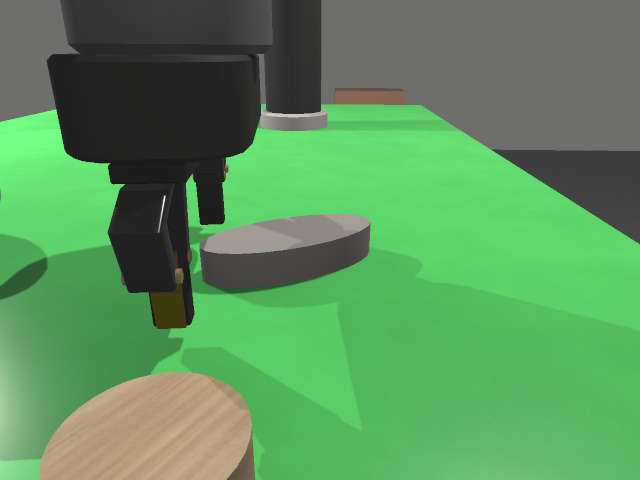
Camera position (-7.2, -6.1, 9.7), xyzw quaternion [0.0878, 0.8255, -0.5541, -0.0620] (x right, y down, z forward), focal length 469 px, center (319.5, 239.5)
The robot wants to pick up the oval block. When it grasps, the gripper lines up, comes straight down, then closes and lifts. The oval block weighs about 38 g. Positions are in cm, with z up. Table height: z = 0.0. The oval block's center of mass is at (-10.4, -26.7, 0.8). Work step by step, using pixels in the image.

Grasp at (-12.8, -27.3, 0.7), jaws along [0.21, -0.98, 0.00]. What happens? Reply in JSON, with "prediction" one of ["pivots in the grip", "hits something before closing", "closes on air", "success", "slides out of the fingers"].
Open fingertips: (302, 212) and (384, 277)
Their height above the table: 0.7 cm
Way in: clear.
The fingers overlap it by 0.9 cm from their tips.
Width at the pads: 3.3 cm
Once gripped, the pads press on it about 10° from head-on.
Weight: about 38 g
Center of mass: (290, 247), 2.5 cm horizontally from the middle of where it's gripped
The pads can hold that.
Answer: {"prediction": "success"}
